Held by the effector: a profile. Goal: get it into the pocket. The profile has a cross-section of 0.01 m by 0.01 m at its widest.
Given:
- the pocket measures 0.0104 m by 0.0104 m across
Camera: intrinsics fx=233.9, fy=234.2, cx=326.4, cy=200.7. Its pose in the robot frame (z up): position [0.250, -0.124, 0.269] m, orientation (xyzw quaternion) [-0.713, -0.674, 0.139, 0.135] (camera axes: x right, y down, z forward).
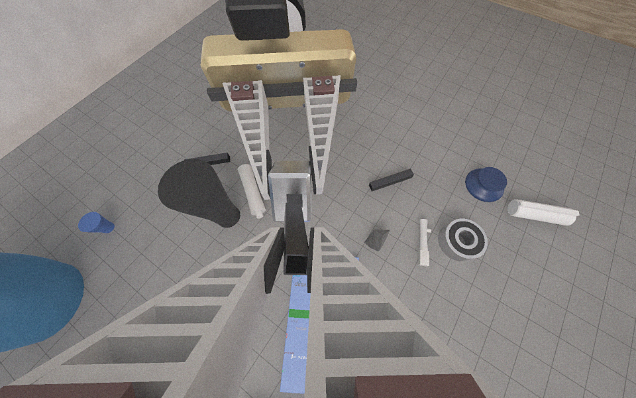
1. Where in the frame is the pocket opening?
(294, 201)

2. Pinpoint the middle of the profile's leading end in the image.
(292, 210)

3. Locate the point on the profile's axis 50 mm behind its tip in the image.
(296, 253)

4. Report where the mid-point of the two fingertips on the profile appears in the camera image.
(297, 237)

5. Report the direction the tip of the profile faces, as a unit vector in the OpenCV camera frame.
[-0.16, -0.34, 0.93]

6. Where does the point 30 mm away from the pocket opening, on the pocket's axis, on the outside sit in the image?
(289, 225)

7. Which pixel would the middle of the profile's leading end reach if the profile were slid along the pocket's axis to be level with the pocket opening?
(294, 201)

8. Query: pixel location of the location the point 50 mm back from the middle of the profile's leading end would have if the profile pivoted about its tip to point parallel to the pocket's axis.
(282, 266)

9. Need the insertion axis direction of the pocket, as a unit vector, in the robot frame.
[-0.77, 0.00, -0.64]

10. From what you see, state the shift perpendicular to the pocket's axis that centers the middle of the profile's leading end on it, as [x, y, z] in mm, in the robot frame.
[0.0, -0.1, 0.0]

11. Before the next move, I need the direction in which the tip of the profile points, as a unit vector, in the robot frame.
[-0.68, -0.14, -0.72]

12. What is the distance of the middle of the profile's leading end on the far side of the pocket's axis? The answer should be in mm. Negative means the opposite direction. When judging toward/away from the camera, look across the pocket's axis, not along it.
0

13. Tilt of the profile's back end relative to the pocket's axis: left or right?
right

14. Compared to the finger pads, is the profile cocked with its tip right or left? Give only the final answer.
left

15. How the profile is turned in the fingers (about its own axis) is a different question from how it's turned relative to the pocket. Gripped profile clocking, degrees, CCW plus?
-7.6°

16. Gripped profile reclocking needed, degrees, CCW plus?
+7.6°

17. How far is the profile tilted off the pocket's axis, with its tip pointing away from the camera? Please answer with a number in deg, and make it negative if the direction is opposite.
9.3

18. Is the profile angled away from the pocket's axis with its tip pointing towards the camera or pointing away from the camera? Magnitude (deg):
away, 9.3°

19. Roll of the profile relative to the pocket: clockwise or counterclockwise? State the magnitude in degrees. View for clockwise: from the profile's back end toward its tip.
clockwise, 8.1°

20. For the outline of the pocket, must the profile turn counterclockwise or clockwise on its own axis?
counterclockwise
